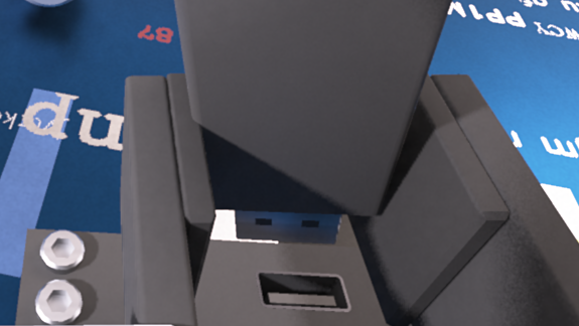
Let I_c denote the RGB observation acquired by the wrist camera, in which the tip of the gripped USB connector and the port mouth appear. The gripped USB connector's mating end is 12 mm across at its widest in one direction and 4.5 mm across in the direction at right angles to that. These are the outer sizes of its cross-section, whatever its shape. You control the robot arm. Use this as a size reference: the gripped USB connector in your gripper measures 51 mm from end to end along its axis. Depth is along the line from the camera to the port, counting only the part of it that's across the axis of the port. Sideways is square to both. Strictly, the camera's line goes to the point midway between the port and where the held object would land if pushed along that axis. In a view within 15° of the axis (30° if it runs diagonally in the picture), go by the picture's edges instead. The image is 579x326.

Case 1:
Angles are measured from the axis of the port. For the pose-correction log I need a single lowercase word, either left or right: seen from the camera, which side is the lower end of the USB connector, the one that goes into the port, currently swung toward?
right

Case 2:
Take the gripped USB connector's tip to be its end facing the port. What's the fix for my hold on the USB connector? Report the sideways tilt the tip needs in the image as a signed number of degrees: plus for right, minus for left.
-9°

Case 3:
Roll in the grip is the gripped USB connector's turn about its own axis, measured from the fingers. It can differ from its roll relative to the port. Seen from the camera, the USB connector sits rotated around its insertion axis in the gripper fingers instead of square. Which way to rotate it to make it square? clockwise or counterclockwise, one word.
counterclockwise

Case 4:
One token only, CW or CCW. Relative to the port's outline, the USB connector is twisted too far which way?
CW

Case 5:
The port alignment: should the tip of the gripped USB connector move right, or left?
right

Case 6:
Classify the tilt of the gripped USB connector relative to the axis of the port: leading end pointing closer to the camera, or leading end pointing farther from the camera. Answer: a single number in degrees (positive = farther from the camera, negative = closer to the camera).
15

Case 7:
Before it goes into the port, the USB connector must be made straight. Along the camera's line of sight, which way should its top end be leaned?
Away from the camera
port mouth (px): (302, 290)
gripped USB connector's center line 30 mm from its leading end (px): (294, 80)
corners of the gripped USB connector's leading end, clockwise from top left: (235, 207), (332, 211), (336, 245), (235, 240)
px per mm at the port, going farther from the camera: 5.9
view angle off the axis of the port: 33°
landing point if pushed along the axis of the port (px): (254, 278)
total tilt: 17°
